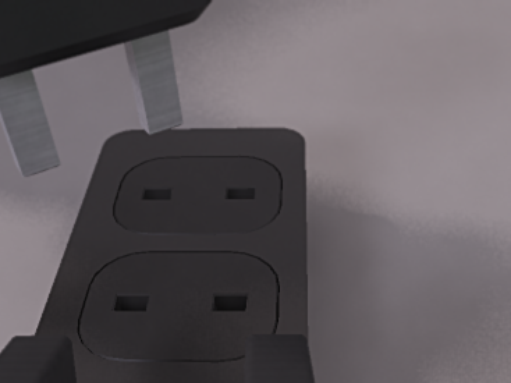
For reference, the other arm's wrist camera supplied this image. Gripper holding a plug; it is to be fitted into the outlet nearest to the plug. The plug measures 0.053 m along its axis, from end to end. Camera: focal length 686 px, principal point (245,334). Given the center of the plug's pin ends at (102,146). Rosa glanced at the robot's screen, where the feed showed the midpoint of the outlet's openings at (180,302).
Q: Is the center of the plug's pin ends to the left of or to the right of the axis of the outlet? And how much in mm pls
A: 8.9 mm left
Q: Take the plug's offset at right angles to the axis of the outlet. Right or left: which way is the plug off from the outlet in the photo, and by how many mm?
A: Left, 8.9 mm
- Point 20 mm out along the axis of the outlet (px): (168,230)
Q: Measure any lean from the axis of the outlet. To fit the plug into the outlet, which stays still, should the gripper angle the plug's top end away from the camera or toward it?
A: Angle the top end 3 degrees toward the camera.
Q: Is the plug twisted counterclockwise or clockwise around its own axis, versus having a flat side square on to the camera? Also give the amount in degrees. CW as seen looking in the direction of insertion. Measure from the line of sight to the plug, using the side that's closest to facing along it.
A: 14 degrees counterclockwise
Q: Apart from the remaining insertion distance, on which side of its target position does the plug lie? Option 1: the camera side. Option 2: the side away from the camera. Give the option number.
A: 1
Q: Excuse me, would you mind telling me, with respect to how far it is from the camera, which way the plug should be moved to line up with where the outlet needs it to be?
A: Farther from the camera
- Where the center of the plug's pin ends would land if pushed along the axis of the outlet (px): (143,327)
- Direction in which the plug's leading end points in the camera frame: [0.08, 0.71, 0.70]
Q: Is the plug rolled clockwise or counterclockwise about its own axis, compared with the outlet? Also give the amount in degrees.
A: 32 degrees counterclockwise
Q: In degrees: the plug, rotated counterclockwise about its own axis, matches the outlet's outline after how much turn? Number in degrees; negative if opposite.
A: -32
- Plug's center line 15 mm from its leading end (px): (80,57)
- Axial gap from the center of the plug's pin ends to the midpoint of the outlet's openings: 43.7 mm
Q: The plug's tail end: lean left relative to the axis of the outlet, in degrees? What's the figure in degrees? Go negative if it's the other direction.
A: 2
